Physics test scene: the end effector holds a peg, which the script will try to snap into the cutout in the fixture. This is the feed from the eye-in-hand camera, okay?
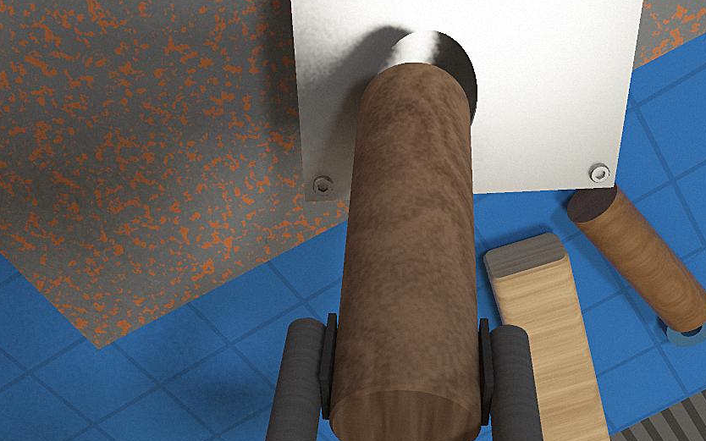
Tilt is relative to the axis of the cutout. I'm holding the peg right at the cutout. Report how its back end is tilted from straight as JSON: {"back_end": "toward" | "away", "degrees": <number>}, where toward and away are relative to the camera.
{"back_end": "away", "degrees": 20.5}
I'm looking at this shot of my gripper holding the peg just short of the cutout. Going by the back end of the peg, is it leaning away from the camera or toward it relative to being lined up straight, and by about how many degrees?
Away from the camera, 20.5°
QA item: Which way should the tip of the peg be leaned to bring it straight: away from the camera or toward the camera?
The tip should be leaned 20.5° away from the camera.
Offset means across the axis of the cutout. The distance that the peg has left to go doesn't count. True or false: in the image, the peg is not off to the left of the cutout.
False
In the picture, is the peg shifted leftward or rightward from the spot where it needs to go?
It's shifted leftward.
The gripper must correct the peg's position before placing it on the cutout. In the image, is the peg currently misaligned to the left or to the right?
To the left
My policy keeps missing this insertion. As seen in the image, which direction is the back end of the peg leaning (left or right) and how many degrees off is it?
Left, 13.5 degrees
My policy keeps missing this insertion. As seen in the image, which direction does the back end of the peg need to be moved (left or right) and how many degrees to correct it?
Right, 13.5 degrees
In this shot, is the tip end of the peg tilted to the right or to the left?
It's tilted to the right.
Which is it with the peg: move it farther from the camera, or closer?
Move it farther from the camera, 2 mm.
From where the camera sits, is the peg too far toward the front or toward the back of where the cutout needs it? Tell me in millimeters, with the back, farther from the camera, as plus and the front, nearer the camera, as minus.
-2 mm
